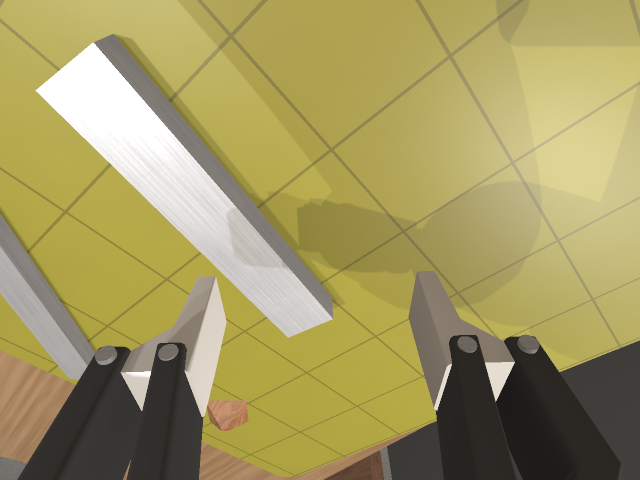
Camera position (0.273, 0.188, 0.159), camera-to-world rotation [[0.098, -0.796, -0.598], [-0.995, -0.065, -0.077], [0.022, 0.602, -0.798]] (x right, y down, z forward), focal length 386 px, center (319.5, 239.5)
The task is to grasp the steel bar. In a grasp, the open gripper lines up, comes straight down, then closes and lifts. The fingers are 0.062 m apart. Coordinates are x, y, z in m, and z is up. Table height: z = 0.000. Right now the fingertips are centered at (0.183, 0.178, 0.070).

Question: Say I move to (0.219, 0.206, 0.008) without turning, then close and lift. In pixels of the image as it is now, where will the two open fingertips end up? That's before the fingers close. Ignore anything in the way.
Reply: (172, 117) and (331, 114)

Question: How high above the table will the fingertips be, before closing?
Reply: 0.008 m

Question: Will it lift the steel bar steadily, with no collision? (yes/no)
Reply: no
